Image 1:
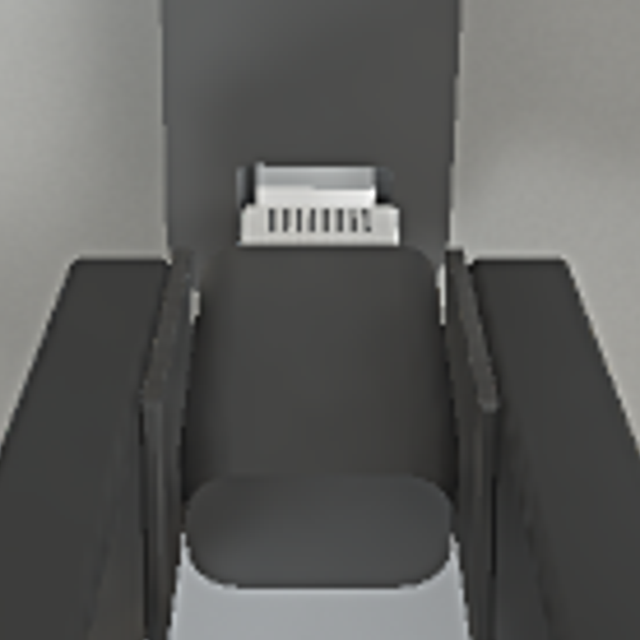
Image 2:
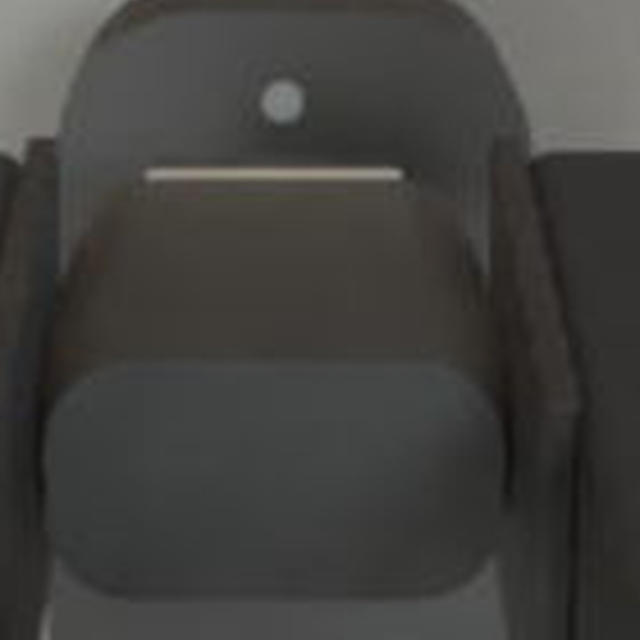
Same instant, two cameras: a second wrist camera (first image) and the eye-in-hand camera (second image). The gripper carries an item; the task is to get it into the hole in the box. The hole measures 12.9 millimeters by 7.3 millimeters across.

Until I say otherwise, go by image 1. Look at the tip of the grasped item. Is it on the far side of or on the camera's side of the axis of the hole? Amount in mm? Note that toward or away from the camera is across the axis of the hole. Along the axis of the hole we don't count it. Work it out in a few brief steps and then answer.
Image 1: leading end at (319, 241), hole at (315, 204)
Image 2: leading end at (274, 238), hole at (280, 227)
Let g be the gap along the axis, d the offset away from image 1's camera, and s the offset to the right in image 1
s ≈ 0.3 mm
In image 1 it looks 3.0 mm out along the axis: 0.51 g + 0.86 d = 3.0
In image 2 it looks 0.5 mm out along the axis: 0.25 g - 0.97 d - 0.01 s = 0.5
Solving: g = 4.7 mm, d = 0.7 mm
So: far side, 0.7 mm

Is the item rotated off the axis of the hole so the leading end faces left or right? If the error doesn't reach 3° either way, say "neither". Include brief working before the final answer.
Leading end at (319, 241)
30 mm back along its center line: (319, 490)
If it were straight, that would be at (319, 490)
The difference has a component of 0.0 px left
At about 15.5 px/mm, that's 0.0 / 15.5 = 0.0 mm
Its tail end leans asin(0.0 / 30) = 0° that way
So: neither

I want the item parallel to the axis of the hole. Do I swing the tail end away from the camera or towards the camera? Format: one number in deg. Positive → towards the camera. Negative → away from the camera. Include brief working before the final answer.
If it were straight, the item would be seen about 32° from end-on
It's seen about 32° from end-on
Its tail end leans 32 - 32 = 0°
So: 0

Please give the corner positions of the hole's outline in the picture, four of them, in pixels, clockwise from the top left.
(239, 165), (393, 167), (390, 242), (239, 240)

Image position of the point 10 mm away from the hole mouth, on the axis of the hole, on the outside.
(315, 269)

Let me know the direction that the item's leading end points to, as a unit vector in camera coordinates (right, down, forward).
[0.00, -0.37, 0.93]

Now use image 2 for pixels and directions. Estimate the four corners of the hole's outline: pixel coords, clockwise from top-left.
(152, 154), (410, 158), (407, 301), (151, 297)

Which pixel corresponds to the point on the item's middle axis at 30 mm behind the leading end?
(274, 445)

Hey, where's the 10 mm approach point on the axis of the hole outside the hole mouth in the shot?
(281, 282)

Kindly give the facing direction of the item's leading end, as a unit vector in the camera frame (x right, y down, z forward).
[0.00, -0.04, 1.00]

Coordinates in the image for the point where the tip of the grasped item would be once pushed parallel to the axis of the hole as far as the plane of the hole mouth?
(274, 214)

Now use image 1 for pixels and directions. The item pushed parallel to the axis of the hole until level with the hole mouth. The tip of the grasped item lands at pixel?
(319, 211)
